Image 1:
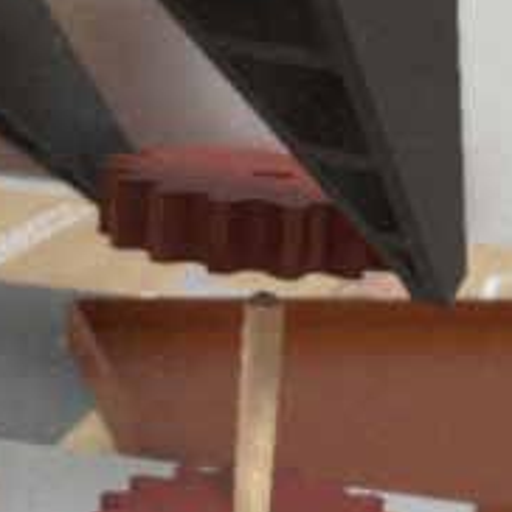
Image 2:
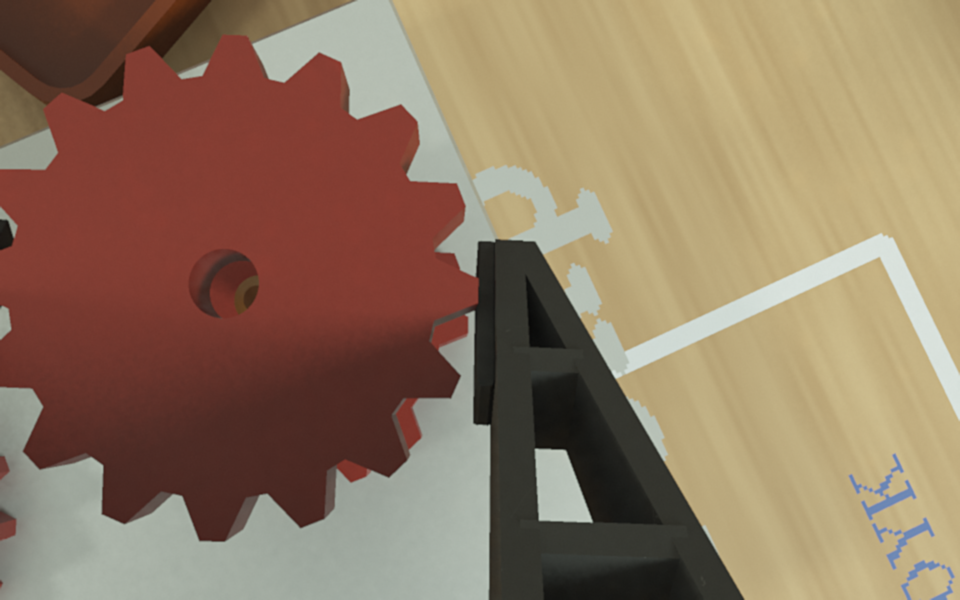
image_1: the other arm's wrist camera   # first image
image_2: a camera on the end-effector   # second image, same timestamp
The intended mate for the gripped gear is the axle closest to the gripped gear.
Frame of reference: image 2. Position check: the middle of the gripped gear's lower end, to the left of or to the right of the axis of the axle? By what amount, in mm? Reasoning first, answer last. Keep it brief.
Leading end at (242, 292), axle at (257, 299)
Gap along the axis ≈ 7.7 mm
Pushed straight on, it lands at (255, 299)
Its miss has a component of 2.4 px to the left
Scale that way ≈ 9.37 px/mm
Offset = 2.4 / 9.37 = 0.3 mm
So: Left, 0.3 mm
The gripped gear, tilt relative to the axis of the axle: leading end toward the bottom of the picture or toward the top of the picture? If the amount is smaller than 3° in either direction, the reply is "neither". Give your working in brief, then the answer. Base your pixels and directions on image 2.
Leading end at (242, 292)
10 mm back along its center line: (222, 282)
If it were straight, that would be at (222, 282)
The difference has a component of 0.0 px toward the top of the picture
At about 10.88 px/mm, that's 0.0 / 10.88 = 0.0 mm
Its back end leans asin(0.0 / 10) = 0° that way
So: neither
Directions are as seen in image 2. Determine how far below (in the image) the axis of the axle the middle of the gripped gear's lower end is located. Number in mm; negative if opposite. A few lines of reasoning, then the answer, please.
Leading end at (242, 292), axle at (257, 299)
Gap along the axis ≈ 7.7 mm
Pushed straight on, it lands at (255, 299)
Its miss has a component of 0.1 px toward the top of the picture
Scale that way ≈ 9.28 px/mm
Offset = 0.1 / 9.28 = 0.0 mm
So: 0.0
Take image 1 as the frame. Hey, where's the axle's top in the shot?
(265, 294)
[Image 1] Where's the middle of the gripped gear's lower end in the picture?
(267, 240)
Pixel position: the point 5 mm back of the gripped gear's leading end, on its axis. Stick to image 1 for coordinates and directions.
(269, 205)
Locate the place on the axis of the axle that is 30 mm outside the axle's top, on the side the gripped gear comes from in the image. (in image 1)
(279, 80)
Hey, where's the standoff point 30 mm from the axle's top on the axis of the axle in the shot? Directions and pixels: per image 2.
(195, 267)
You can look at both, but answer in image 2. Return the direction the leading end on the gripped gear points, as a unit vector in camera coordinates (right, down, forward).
[-0.03, 0.08, 1.00]
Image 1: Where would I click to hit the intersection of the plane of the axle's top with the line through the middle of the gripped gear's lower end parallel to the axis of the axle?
(263, 293)
